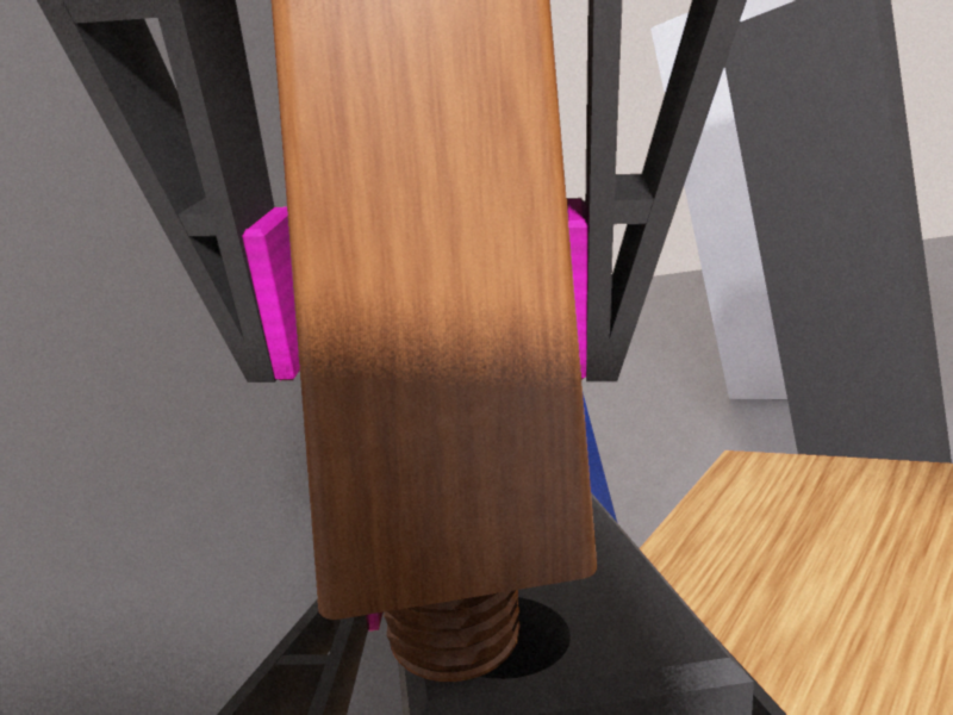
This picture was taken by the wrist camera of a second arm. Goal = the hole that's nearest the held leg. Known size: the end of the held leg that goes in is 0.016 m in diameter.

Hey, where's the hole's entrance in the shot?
[501, 633]
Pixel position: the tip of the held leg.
[454, 632]
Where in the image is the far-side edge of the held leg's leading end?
[454, 591]
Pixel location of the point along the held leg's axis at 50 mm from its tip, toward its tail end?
[420, 208]
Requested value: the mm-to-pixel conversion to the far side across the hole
4.9
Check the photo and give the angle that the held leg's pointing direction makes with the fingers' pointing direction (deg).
7°
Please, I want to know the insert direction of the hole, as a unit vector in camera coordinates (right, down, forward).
[0.03, 0.98, 0.21]
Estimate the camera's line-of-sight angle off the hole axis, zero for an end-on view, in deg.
56°
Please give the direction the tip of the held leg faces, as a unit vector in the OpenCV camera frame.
[0.05, 0.93, 0.36]
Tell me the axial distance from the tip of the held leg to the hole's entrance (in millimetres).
1 mm
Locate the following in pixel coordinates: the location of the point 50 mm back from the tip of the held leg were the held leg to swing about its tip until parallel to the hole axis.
[436, 202]
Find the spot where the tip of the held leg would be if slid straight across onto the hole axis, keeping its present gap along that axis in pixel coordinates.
[501, 623]
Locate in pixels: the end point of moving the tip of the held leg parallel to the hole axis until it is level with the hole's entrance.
[454, 642]
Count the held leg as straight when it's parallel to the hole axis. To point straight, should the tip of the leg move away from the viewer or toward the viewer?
toward
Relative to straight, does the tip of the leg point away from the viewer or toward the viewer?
away
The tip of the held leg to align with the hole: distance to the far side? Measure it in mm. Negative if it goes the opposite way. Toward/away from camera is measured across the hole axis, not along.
2
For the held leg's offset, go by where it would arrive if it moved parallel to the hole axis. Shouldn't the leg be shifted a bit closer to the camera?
No
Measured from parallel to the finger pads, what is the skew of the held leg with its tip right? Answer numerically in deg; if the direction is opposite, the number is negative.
0
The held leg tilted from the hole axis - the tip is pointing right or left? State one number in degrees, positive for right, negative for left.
1
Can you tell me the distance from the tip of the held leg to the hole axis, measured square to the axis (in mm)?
6 mm
